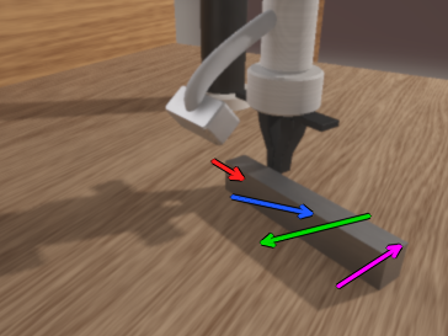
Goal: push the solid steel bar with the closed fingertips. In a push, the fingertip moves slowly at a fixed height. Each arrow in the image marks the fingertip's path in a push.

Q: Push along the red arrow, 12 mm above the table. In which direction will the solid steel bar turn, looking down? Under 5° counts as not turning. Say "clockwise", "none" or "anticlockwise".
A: none
